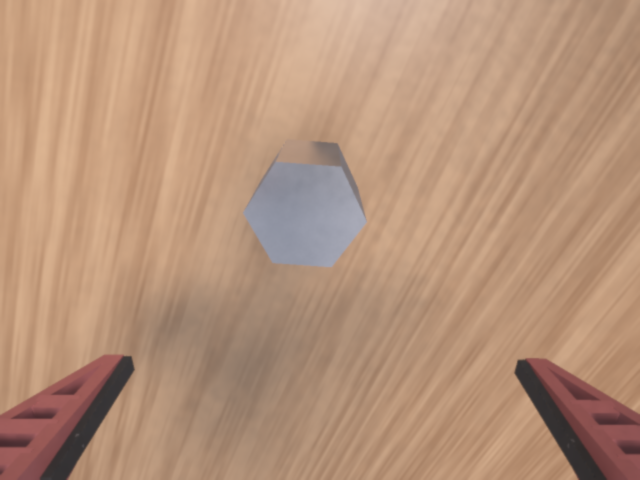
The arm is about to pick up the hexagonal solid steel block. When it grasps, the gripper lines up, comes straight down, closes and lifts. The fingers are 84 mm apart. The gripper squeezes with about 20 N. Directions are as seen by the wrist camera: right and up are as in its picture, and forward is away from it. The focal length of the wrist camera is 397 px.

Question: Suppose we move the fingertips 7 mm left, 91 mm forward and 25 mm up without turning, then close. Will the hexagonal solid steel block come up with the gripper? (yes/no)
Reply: no
